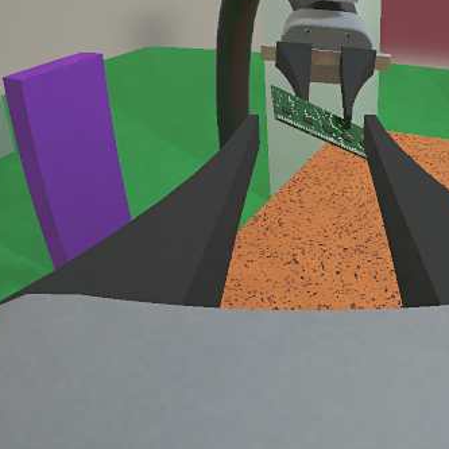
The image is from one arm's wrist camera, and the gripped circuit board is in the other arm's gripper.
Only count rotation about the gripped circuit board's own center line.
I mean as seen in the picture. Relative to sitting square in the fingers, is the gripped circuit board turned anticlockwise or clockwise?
clockwise

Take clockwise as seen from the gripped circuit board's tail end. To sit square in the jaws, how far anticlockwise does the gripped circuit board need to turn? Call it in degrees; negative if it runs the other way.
-26.8

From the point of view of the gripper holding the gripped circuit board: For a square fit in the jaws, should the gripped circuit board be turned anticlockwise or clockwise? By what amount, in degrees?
26.8° clockwise

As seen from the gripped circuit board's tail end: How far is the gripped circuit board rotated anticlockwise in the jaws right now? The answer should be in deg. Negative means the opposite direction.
26.8
